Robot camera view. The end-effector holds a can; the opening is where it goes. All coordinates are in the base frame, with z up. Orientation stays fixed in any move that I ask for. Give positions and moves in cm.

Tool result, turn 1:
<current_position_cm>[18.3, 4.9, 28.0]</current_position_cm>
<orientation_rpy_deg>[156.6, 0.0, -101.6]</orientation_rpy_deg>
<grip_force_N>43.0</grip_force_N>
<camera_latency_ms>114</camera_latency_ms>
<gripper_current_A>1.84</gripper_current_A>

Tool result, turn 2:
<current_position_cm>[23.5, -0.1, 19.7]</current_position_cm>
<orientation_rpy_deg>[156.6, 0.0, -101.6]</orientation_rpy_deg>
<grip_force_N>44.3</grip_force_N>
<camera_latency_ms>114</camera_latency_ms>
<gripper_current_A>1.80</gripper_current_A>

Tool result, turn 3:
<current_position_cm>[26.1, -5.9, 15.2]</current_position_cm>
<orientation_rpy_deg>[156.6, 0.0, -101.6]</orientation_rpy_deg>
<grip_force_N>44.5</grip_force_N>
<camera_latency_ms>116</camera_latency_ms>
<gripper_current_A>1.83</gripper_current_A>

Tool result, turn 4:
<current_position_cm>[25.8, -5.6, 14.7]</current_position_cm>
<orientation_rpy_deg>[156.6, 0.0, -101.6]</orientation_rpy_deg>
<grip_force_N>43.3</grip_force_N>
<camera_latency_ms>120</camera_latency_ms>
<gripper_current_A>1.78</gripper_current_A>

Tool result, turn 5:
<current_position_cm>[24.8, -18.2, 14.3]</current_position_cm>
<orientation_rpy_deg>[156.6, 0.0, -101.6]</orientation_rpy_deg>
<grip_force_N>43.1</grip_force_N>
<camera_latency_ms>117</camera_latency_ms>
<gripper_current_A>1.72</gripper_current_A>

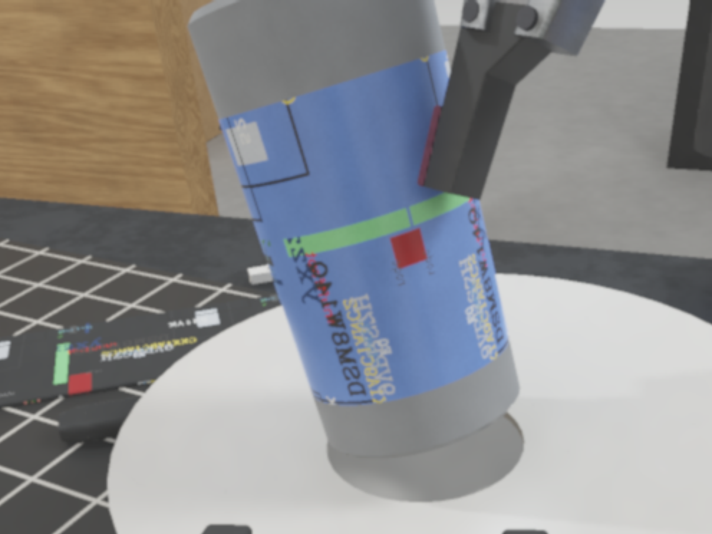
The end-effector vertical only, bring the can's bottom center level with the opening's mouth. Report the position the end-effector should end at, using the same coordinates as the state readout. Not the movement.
[24.8, -18.2, 13.3]

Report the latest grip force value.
43.1 N

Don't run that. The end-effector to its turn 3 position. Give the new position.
[26.1, -5.9, 15.2]
